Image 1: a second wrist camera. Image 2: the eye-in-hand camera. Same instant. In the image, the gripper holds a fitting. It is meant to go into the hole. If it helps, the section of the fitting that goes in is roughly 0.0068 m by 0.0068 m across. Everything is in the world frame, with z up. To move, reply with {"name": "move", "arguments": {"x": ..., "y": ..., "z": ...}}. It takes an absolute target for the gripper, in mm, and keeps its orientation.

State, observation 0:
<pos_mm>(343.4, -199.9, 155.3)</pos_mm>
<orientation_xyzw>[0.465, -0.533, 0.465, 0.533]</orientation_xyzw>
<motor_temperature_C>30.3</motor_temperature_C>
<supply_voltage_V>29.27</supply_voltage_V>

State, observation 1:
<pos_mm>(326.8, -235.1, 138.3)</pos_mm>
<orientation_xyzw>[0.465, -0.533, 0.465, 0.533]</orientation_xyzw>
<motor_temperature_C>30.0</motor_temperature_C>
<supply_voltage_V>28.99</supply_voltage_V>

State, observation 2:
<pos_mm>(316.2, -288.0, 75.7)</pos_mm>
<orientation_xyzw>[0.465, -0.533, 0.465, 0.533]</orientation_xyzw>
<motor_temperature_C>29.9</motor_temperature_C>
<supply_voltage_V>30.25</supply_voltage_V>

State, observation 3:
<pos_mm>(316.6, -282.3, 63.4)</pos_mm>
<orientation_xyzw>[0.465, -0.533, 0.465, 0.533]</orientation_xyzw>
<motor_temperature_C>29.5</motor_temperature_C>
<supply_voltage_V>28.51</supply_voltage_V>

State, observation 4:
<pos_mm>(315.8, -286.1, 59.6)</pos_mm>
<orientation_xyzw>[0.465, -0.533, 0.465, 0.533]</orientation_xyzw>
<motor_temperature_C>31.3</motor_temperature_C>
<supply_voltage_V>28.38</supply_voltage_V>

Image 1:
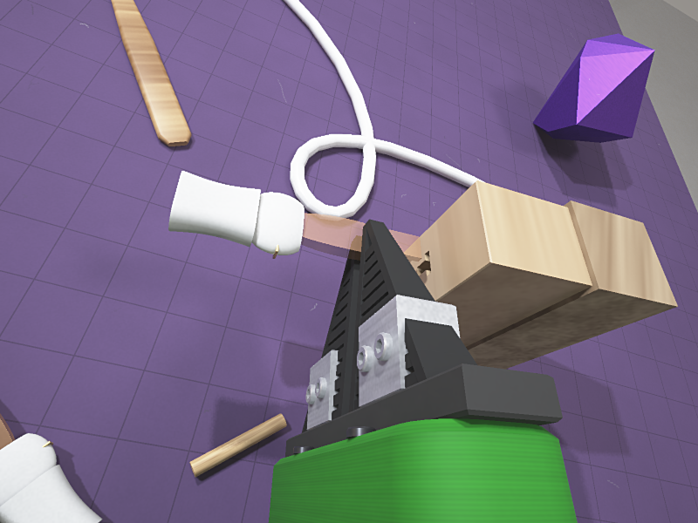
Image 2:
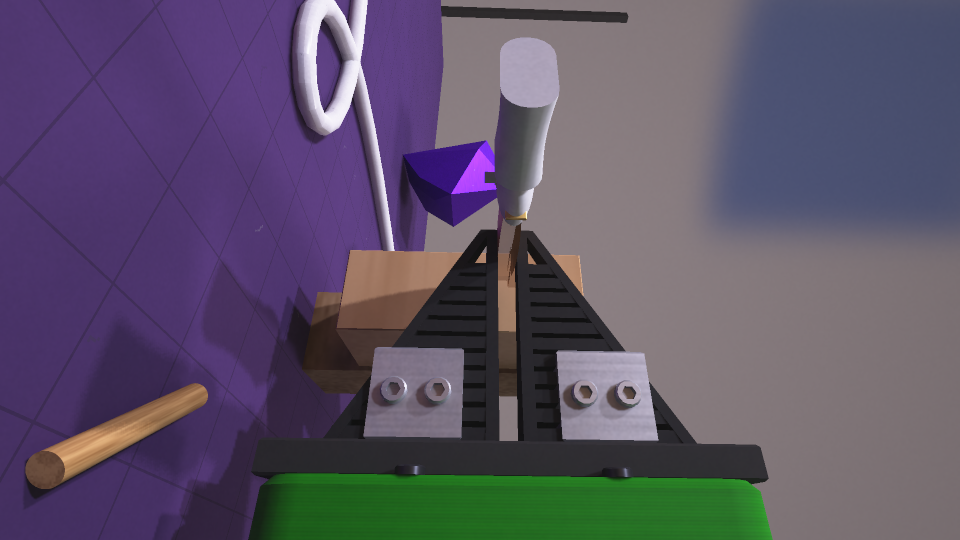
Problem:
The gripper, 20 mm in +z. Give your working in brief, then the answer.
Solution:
Now at (315.8, -286.1, 59.6)
Move by (0.0, 0.0, 20.0)
x: 315.8 + 0.0 = 315.8
y: -286.1 + 0.0 = -286.1
z: 59.6 + 20.0 = 79.6
Answer: {"name": "move", "arguments": {"x": 315.8, "y": -286.1, "z": 79.6}}
